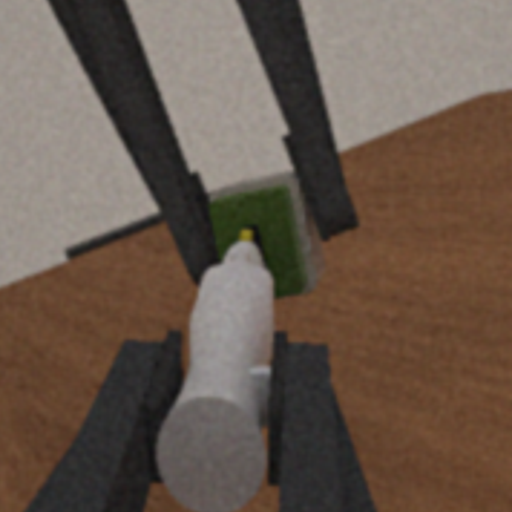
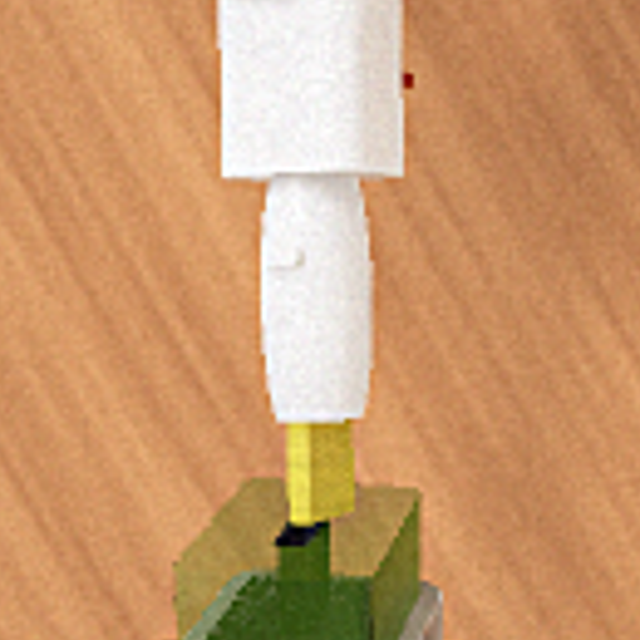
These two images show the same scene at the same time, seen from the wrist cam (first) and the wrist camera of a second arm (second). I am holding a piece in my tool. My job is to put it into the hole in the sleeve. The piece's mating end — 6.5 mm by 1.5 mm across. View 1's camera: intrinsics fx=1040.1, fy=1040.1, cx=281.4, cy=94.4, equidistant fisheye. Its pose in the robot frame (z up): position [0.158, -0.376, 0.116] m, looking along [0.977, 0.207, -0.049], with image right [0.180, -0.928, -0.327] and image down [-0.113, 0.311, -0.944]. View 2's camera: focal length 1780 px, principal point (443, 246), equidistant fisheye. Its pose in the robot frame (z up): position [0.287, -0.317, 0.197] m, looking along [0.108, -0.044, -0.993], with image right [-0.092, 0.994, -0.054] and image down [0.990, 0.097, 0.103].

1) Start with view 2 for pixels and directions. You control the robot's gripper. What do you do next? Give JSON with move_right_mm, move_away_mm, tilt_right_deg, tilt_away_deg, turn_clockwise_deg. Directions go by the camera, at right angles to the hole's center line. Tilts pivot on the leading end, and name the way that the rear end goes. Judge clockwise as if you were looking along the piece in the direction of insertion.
{"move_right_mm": -1.3, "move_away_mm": 0.5, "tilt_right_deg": 0, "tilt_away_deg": -13, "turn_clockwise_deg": -12}
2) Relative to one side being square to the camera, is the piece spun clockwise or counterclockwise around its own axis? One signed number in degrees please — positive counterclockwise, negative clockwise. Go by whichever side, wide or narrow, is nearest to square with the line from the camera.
-27
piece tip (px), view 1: (246, 248)
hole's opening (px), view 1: (256, 247)
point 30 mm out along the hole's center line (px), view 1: (221, 276)
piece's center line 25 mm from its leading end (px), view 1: (236, 307)
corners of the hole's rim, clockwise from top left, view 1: (246, 227), (257, 225), (265, 266), (254, 268)
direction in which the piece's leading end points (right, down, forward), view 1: [0.02, -0.19, 0.98]
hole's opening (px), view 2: (303, 526)
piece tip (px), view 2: (323, 517)
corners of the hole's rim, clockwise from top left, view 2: (302, 507), (329, 509), (303, 545), (276, 543)
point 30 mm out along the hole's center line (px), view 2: (293, 64)
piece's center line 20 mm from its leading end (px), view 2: (314, 208)
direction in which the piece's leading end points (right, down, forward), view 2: [0.03, 1.00, -0.02]
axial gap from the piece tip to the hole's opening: 0.8 mm
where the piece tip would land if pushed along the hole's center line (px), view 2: (323, 528)
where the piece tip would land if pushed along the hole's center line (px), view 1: (247, 248)
